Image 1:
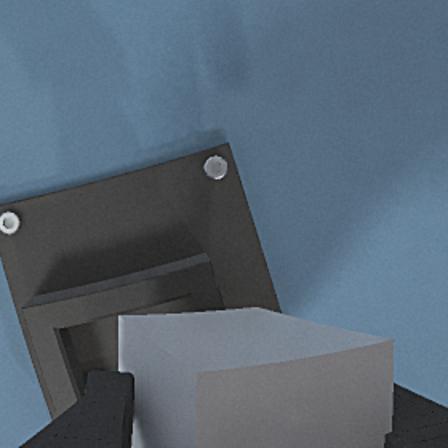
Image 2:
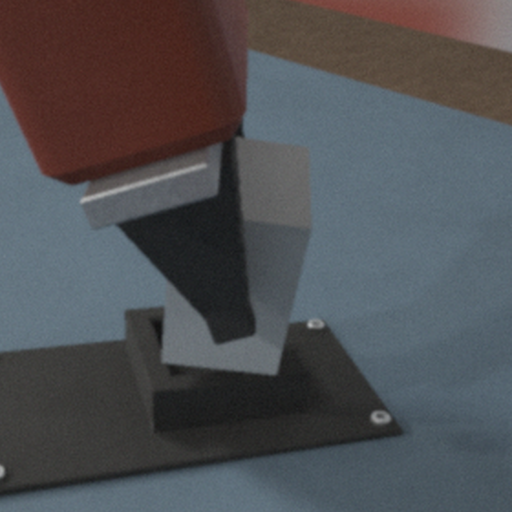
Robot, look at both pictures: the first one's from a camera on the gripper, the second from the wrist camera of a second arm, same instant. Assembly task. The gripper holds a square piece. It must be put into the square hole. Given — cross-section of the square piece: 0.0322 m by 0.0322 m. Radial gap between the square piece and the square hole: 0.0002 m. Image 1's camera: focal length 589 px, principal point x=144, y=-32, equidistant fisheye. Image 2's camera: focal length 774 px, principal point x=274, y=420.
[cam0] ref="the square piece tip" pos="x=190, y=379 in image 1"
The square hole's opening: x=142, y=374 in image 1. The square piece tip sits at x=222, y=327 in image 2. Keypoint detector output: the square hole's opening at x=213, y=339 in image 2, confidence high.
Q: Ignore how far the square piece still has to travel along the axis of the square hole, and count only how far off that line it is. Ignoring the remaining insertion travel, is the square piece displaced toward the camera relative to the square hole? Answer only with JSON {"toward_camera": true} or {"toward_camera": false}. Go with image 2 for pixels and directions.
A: {"toward_camera": true}
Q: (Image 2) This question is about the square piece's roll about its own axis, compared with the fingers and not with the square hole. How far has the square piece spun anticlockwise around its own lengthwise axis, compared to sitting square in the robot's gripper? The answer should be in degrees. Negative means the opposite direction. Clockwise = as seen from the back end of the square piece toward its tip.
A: 1
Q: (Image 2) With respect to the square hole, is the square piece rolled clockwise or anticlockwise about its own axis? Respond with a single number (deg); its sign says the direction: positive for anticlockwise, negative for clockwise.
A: -17
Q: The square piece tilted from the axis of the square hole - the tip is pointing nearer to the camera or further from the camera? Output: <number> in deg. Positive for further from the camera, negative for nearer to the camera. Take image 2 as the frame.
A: 15
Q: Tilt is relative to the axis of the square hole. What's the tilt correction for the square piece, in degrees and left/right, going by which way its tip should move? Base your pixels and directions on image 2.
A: 4° right
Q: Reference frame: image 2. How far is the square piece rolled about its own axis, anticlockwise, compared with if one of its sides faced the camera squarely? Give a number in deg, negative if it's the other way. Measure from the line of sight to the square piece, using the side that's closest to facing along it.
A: 3
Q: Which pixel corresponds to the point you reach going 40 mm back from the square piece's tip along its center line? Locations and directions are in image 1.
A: x=266, y=433
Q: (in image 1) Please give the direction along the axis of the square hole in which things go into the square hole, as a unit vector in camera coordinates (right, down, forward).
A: [0.03, 0.34, 0.94]
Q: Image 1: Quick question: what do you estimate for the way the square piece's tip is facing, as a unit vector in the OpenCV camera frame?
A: [-0.24, 0.40, 0.88]
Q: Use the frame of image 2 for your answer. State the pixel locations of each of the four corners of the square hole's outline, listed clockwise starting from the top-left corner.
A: x=151, y=318, x=248, y=309, x=279, y=362, x=172, y=374
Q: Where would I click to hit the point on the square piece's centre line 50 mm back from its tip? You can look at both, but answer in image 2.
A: x=243, y=183
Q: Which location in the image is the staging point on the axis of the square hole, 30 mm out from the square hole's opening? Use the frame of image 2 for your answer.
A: x=216, y=250
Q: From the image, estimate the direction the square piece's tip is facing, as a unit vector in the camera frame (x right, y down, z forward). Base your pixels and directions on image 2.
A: [-0.16, 0.60, 0.78]
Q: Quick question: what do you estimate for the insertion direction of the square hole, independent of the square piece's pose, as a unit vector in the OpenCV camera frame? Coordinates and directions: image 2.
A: [-0.08, 0.79, 0.60]
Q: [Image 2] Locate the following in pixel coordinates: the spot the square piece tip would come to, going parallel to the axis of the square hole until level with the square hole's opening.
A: x=220, y=359
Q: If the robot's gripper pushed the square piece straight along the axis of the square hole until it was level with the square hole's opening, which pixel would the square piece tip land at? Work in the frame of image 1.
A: x=187, y=364
